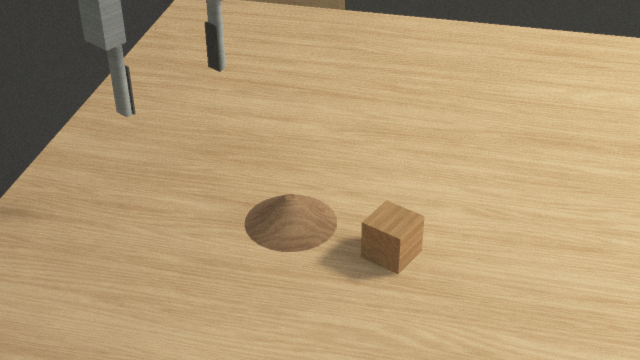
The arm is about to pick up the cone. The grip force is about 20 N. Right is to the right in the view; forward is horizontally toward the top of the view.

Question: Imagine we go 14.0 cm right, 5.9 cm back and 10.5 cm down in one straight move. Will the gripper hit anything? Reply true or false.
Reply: true
